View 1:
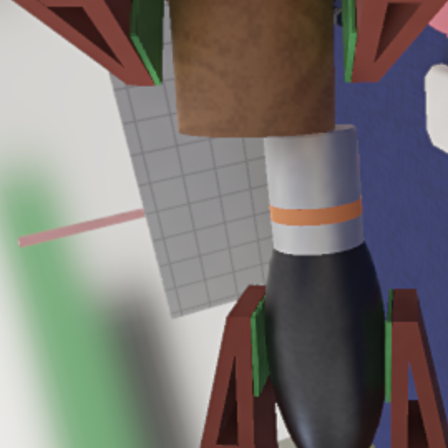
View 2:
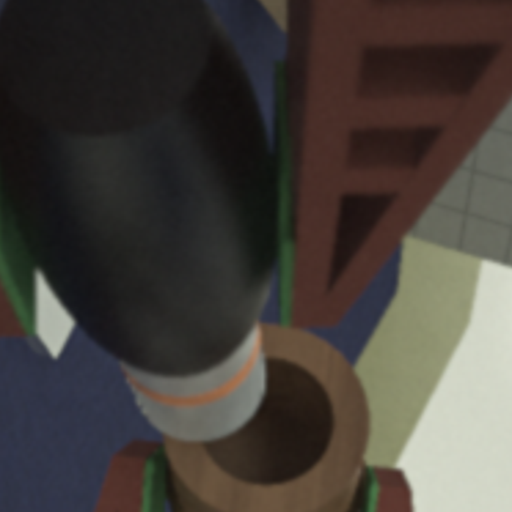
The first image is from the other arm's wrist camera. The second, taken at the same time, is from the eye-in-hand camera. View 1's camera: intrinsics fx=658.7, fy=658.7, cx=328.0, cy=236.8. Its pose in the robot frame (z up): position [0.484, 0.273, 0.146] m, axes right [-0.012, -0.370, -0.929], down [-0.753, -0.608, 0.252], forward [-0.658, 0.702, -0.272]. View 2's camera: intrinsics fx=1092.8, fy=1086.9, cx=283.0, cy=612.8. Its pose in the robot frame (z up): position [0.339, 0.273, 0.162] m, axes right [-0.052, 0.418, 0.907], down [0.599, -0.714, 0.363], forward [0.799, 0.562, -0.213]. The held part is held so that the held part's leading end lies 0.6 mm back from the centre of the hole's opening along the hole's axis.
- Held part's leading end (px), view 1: (310, 129)
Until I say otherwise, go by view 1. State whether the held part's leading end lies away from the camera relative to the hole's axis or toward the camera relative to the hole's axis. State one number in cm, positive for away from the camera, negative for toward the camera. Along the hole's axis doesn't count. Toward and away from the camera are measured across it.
0.3
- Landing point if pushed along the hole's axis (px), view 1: (309, 125)
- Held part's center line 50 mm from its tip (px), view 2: (121, 110)
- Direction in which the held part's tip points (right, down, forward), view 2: [0.04, 0.19, 0.98]
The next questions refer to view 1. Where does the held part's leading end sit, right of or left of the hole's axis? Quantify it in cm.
Right, 0.8 cm
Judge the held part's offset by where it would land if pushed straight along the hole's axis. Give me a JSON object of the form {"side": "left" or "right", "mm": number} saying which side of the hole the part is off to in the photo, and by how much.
{"side": "right", "mm": 8}
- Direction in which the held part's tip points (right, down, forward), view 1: [-0.07, -0.96, -0.26]
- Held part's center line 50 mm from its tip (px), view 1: (331, 404)
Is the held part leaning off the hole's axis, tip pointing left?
Yes
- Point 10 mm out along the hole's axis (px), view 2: (266, 387)
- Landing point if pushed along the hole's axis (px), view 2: (200, 383)
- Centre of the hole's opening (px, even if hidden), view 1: (257, 128)
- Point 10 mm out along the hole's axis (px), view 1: (260, 191)
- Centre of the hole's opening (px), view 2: (266, 420)
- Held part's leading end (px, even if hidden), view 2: (199, 381)
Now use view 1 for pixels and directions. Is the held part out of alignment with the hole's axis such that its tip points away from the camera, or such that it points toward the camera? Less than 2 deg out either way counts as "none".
none
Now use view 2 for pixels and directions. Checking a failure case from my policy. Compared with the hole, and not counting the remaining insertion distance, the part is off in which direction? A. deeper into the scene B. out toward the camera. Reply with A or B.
A
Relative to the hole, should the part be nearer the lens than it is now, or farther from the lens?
Nearer
